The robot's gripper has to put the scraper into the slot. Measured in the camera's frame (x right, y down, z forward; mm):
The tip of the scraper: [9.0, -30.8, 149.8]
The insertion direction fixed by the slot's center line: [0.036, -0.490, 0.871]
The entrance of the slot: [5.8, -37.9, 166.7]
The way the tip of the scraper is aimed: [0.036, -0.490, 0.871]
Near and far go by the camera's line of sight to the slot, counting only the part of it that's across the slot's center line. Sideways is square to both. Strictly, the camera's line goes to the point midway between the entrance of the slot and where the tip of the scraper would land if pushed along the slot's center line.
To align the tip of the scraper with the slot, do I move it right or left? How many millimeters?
3.9 mm left
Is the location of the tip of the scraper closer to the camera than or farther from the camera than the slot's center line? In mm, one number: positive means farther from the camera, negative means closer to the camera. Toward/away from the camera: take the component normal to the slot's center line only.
-1.9
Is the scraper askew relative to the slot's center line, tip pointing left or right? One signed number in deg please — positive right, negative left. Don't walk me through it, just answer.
0
